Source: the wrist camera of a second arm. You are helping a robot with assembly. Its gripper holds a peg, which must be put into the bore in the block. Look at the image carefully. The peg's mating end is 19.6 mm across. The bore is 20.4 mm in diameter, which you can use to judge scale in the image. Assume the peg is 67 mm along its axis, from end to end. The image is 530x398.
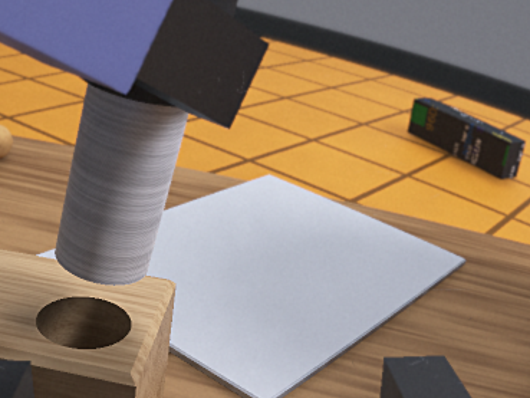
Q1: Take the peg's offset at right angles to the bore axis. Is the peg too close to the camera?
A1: No.
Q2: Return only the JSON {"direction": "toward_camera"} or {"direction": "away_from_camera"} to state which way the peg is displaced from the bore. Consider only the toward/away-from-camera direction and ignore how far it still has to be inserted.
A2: {"direction": "away_from_camera"}
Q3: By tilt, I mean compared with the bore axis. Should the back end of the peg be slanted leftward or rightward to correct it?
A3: It should be slanted leftward.
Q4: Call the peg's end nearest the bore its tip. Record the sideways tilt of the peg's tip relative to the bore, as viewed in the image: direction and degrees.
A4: Left, 8°
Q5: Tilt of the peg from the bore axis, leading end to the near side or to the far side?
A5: far side
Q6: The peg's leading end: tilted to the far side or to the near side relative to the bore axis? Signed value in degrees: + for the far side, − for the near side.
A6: 2
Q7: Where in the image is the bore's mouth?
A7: x=83, y=321
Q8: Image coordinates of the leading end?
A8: x=101, y=258
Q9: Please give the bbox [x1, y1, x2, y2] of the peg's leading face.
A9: [54, 234, 147, 285]
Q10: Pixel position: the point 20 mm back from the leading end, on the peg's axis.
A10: x=121, y=171
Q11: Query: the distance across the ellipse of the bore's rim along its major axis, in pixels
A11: 96 px
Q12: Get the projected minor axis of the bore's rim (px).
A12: 52 px
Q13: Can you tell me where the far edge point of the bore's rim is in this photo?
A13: x=85, y=296
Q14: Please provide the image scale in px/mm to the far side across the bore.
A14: 2.6
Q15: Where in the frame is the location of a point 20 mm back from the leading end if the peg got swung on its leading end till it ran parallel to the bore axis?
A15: x=107, y=168
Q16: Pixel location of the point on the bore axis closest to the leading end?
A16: x=86, y=263
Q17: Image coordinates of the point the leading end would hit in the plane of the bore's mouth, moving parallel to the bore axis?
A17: x=98, y=316
